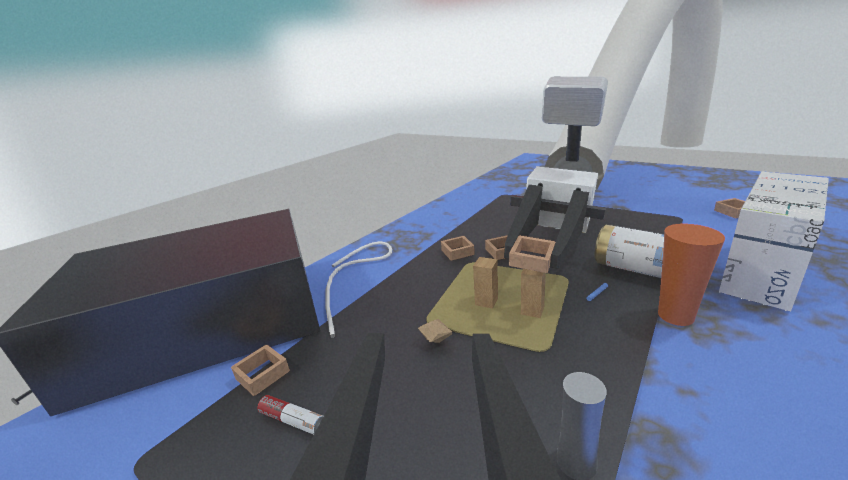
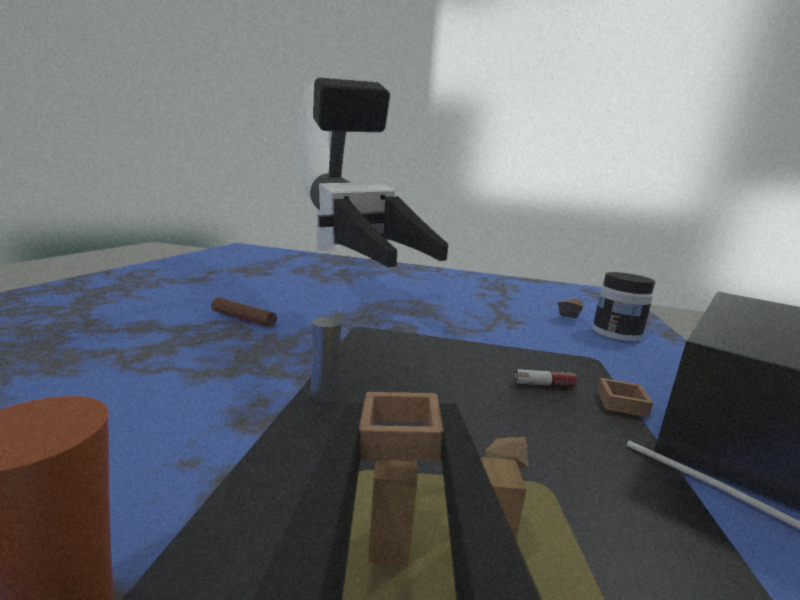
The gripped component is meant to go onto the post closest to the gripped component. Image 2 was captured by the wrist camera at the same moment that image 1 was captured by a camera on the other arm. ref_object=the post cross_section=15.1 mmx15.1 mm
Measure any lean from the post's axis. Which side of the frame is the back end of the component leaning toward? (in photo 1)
Right

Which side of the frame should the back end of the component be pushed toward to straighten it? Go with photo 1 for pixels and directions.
Left

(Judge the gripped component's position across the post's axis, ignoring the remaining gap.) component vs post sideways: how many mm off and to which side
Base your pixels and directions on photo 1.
1 mm, left

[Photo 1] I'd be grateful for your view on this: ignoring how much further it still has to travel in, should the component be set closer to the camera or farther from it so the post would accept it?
farther

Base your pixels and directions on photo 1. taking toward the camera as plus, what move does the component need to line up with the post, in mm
-2 mm

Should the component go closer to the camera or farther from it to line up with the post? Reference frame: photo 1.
Farther

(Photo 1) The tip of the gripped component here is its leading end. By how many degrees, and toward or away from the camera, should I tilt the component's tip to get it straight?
4 degrees, toward the camera.

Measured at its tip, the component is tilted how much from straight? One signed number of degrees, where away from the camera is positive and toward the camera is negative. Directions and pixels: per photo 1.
+4°

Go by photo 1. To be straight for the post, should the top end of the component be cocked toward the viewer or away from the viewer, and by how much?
Away from the viewer, 4°
